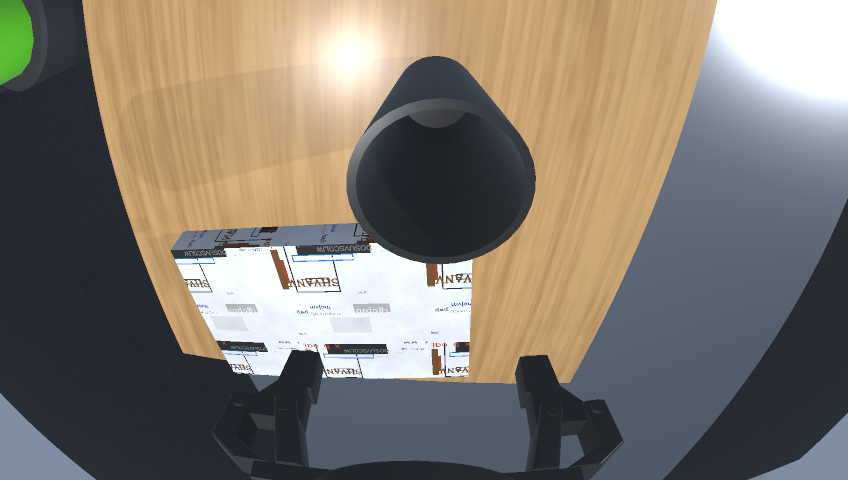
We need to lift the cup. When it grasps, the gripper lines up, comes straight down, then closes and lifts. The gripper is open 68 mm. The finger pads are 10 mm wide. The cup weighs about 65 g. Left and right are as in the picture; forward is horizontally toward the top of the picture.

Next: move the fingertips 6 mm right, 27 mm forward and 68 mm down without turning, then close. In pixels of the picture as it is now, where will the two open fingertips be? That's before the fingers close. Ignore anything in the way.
[356, 192] and [514, 195]

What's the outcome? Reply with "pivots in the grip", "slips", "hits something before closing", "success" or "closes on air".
success

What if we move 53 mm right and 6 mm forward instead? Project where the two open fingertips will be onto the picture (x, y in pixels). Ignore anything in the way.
[475, 351] and [655, 344]

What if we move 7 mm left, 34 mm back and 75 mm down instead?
[343, 286] and [472, 289]

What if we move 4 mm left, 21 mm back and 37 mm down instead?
[335, 323] and [489, 327]

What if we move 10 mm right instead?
[348, 361] and [543, 363]
